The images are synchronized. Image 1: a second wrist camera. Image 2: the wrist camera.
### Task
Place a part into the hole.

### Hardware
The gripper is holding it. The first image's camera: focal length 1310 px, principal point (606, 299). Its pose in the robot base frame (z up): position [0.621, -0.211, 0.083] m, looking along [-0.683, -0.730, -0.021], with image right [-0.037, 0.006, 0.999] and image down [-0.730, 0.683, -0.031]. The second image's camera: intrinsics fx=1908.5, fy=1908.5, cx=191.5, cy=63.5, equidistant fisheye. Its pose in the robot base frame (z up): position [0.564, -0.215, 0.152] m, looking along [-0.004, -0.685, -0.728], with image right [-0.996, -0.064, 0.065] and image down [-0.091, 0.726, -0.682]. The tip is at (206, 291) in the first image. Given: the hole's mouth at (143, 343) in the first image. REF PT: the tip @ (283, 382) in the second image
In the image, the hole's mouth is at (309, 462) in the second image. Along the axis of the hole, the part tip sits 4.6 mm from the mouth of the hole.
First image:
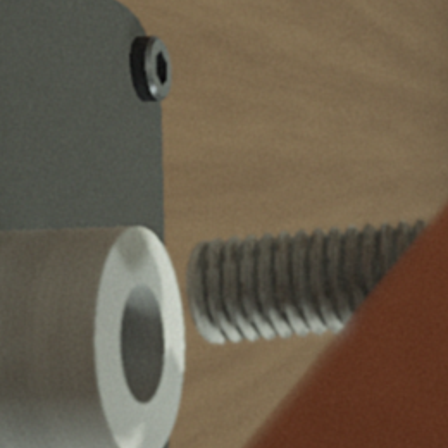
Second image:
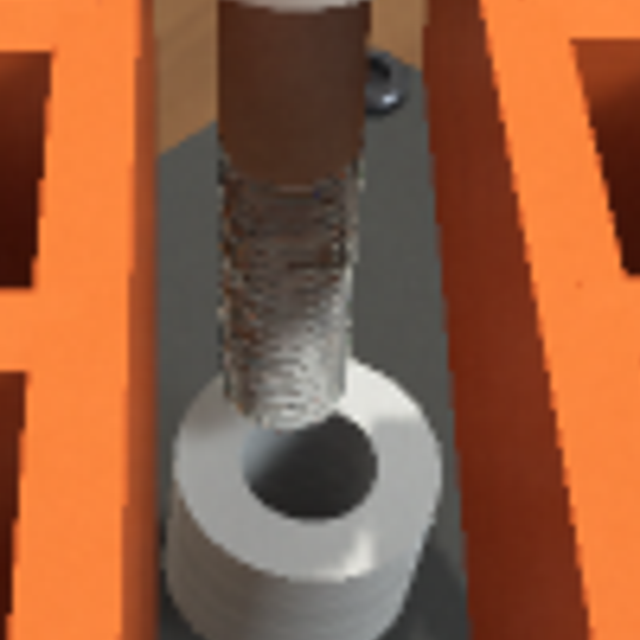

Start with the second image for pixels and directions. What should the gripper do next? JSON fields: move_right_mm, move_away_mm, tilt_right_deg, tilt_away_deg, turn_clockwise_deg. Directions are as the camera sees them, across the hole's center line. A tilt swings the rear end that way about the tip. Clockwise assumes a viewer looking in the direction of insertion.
{"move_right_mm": 2.6, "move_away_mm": -2.7, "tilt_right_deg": 5, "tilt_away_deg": 1, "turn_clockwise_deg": 0}
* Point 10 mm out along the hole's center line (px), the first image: (277, 339)
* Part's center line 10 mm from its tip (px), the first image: (337, 279)
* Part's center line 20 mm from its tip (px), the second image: (289, 183)
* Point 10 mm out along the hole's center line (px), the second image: (328, 376)
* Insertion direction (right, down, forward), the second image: [-0.06, 0.68, 0.73]
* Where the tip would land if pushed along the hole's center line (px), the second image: (276, 420)
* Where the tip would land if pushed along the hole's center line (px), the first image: (145, 293)
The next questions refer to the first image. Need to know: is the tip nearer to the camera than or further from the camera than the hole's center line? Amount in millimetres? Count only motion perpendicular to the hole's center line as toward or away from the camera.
1 mm further
